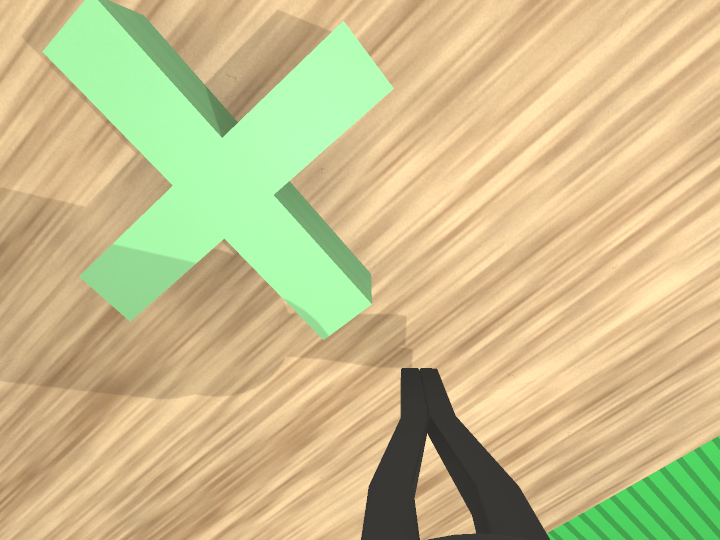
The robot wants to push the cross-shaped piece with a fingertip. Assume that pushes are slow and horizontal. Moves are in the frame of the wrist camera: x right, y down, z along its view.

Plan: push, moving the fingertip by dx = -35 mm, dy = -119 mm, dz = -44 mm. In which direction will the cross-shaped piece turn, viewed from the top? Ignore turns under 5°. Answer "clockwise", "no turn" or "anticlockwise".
anticlockwise
